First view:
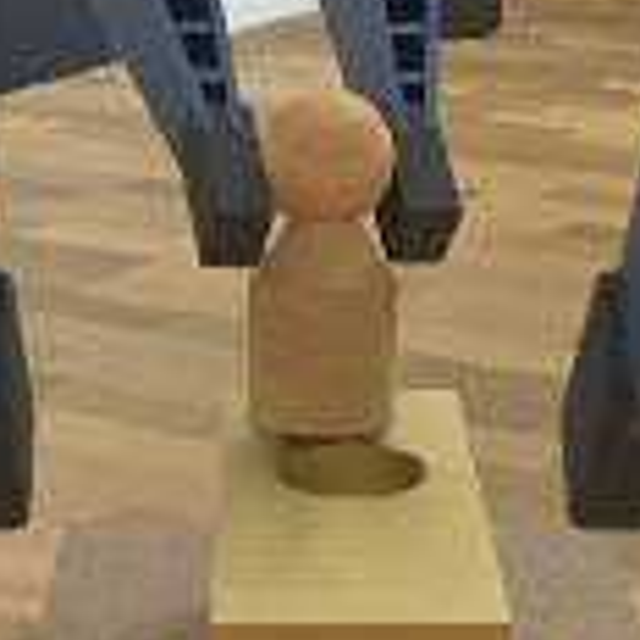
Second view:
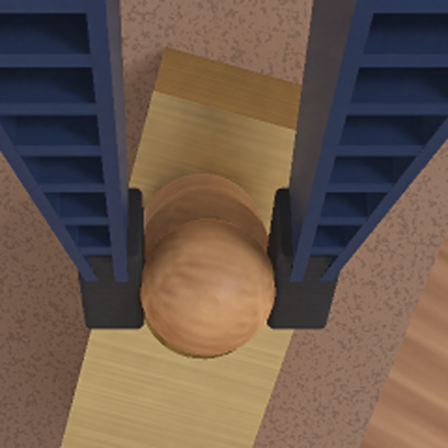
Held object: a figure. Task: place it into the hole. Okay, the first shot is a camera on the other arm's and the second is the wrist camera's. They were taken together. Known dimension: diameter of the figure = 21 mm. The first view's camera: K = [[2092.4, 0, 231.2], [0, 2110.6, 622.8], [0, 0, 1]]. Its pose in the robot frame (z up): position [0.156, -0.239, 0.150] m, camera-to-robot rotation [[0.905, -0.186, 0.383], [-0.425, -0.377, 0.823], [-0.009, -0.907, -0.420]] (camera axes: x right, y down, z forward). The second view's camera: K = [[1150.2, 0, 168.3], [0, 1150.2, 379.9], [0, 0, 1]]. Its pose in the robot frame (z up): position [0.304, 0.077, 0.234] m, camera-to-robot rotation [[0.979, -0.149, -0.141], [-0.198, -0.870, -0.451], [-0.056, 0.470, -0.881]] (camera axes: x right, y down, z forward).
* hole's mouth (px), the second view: (202, 305)

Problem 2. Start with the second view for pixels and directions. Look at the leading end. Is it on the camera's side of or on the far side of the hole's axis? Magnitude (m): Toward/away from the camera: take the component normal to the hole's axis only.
camera's side, 0.0137 m

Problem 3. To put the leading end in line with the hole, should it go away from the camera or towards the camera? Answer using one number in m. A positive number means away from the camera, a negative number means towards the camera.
0.0137
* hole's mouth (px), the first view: (351, 470)
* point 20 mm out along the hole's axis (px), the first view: (353, 327)
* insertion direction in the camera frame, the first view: [0.01, 0.91, 0.42]

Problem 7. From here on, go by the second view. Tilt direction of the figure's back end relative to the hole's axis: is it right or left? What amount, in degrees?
right, 3°

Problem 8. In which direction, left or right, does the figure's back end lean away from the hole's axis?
right
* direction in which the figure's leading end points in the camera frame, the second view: [0.00, -0.32, 0.95]

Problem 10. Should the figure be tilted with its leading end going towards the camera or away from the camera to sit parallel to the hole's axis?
towards

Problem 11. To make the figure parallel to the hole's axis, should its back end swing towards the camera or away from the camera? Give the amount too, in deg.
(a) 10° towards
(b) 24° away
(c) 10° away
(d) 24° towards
c
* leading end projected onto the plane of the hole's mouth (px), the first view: (320, 437)
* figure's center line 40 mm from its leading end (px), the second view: (208, 294)
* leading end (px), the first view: (320, 424)
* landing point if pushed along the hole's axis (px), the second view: (201, 231)
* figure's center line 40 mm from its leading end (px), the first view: (325, 131)
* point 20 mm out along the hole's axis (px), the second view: (198, 356)
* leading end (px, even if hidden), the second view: (200, 235)
